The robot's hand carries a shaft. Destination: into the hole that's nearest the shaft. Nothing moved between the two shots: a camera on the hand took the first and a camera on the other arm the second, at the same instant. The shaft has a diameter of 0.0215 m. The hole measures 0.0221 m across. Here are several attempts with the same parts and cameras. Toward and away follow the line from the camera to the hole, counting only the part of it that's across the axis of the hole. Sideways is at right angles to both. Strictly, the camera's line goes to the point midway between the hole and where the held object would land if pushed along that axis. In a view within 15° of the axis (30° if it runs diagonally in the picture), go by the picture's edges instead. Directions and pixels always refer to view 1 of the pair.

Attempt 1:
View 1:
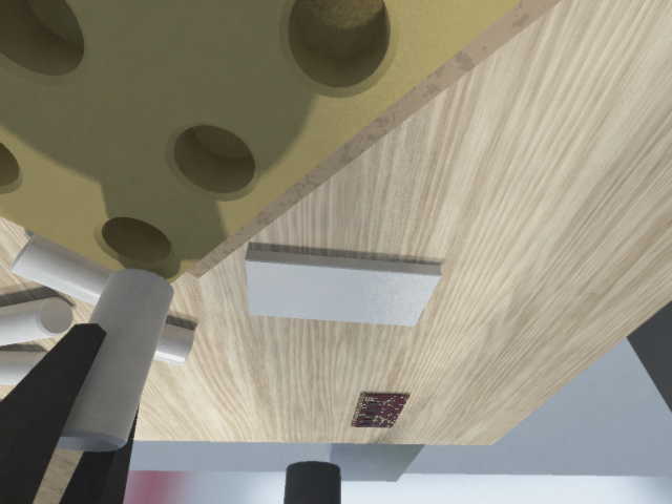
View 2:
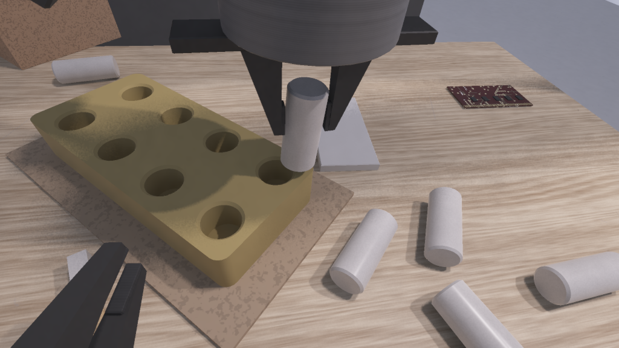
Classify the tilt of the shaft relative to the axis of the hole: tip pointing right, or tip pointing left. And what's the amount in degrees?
2 deg left
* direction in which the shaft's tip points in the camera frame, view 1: [0.00, -0.78, 0.63]
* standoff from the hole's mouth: 6.1 mm

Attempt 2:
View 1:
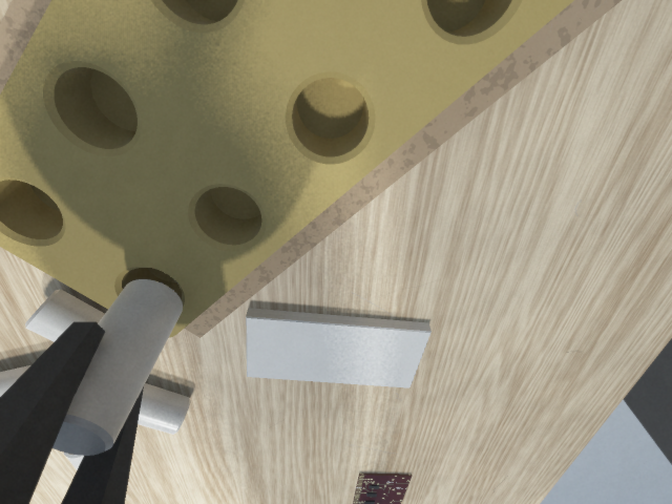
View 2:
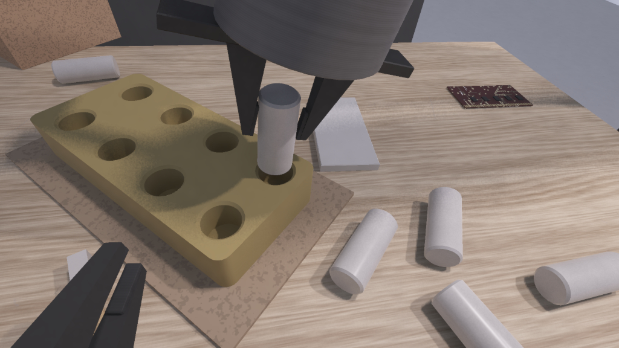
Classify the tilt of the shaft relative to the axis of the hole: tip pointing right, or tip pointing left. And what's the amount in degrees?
1 deg right
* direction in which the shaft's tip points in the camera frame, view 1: [0.05, -0.60, 0.80]
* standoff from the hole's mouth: 3.0 mm

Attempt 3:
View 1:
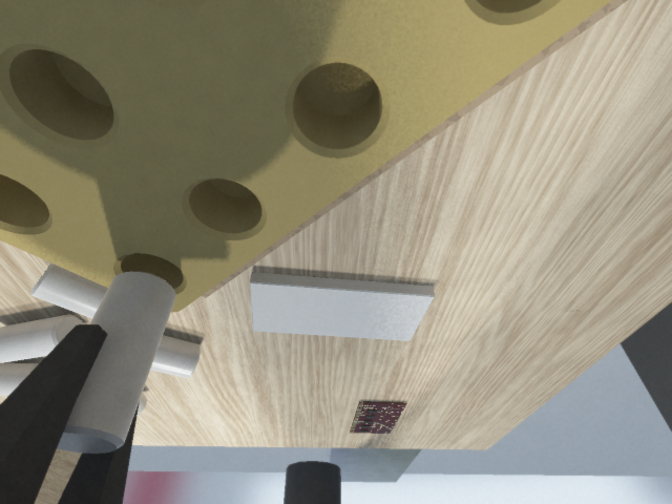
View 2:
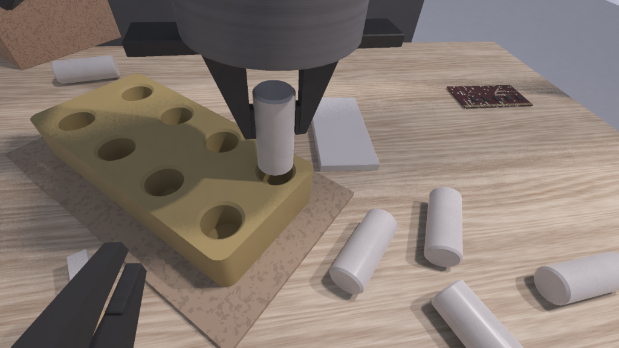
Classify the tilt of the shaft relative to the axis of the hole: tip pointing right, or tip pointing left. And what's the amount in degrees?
0 deg
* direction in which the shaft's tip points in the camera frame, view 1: [0.00, -0.73, 0.68]
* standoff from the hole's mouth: 5.3 mm

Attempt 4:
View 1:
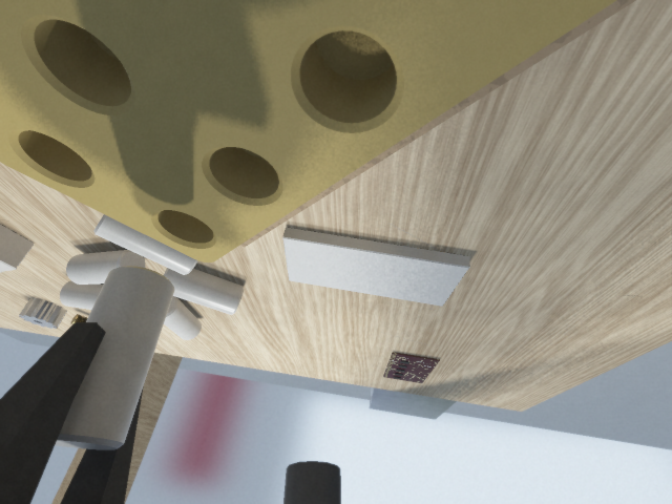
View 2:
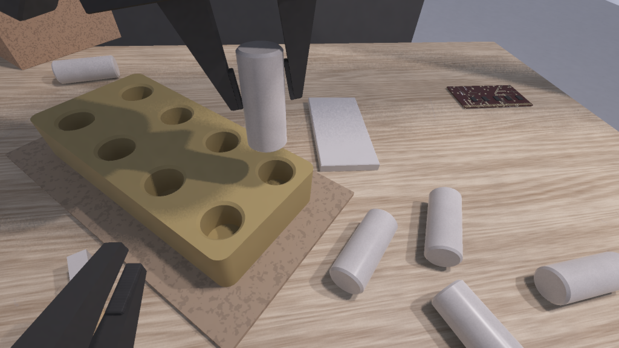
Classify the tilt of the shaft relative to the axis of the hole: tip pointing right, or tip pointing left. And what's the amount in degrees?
5 deg left
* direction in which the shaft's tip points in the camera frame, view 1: [0.04, -0.82, 0.57]
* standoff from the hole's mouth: 25.5 mm
